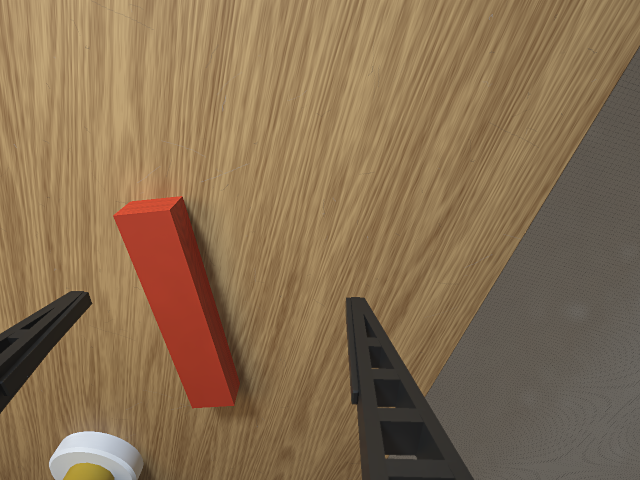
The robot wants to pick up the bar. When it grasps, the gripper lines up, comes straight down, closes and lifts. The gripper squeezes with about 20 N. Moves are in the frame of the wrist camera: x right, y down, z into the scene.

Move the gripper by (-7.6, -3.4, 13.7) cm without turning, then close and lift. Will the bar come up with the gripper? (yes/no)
yes

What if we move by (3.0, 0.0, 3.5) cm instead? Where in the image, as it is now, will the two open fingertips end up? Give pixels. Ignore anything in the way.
(212, 284) and (411, 289)

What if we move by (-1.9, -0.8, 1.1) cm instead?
(57, 270) and (290, 275)

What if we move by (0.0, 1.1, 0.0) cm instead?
(91, 329) and (345, 335)
